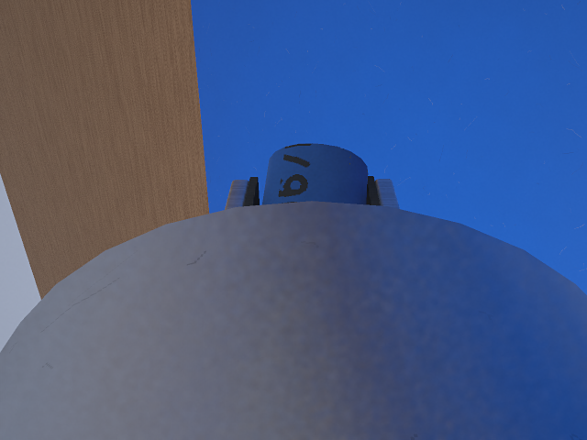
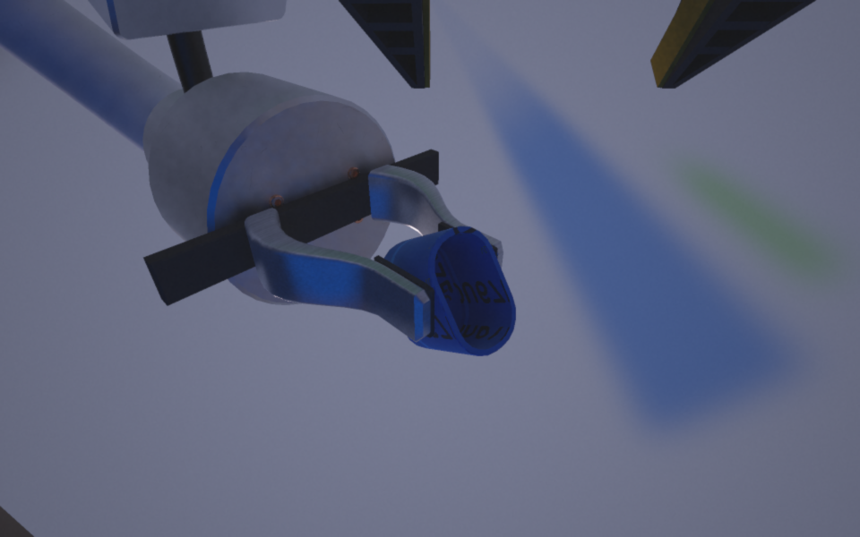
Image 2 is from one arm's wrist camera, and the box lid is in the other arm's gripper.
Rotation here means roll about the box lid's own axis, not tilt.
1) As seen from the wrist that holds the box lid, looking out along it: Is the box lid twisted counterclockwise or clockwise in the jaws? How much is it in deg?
0°

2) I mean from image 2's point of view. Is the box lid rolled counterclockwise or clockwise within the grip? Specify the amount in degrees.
0°

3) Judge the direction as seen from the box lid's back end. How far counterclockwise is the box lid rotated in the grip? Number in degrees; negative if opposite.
0

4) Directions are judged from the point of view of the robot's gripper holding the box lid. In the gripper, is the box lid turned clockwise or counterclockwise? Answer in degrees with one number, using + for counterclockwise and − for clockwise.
0
